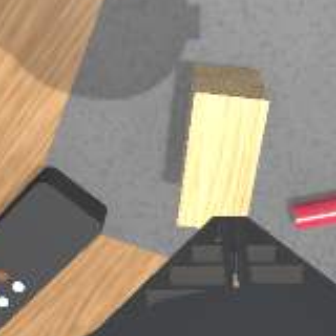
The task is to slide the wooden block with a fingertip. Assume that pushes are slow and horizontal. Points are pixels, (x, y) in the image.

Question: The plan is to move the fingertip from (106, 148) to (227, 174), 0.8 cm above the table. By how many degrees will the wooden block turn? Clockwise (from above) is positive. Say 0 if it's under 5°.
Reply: -56
